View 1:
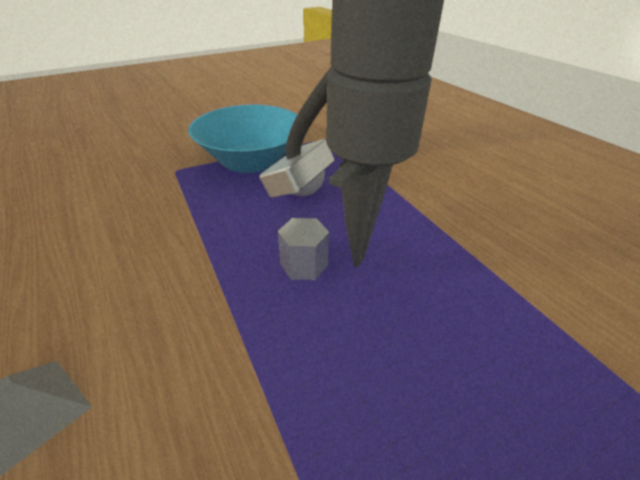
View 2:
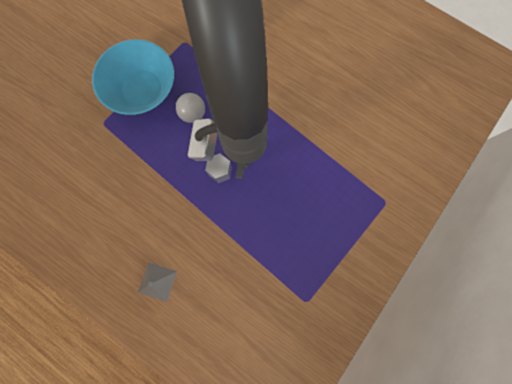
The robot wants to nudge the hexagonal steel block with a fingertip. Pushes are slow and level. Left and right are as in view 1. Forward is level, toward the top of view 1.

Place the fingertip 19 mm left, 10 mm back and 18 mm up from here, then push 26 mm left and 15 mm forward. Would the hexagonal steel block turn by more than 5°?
No
